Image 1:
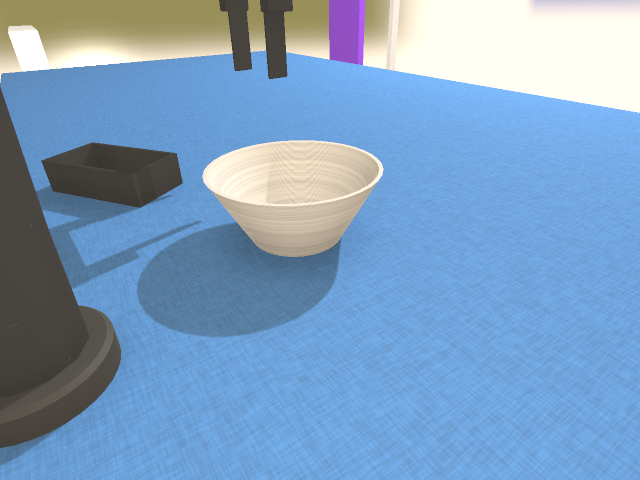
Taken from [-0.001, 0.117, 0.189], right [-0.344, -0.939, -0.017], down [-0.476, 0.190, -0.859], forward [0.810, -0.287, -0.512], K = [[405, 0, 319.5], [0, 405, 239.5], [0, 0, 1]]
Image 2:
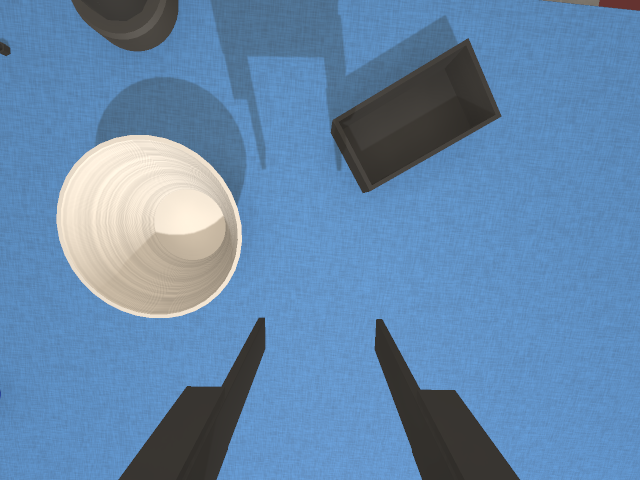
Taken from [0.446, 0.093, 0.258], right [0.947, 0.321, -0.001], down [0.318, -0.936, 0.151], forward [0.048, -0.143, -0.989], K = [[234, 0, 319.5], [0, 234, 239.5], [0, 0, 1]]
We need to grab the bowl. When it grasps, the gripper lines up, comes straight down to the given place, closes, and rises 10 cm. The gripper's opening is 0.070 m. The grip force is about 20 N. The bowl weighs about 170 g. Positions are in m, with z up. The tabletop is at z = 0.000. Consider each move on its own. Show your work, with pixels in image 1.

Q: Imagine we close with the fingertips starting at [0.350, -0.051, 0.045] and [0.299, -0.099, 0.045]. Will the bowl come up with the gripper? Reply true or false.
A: Open fingertips: [359, 164] and [429, 175]
Their height above the table: 0.045 m
Way in: a finger hits the bowl at [355, 148].
Answer: false

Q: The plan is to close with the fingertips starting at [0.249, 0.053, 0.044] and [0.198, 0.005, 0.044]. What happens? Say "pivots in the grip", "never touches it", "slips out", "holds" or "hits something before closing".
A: Open fingertips: [287, 231] and [379, 253]
Their height above the table: 0.044 m
Way in: a finger hits the bowl at [280, 205].
Answer: hits something before closing
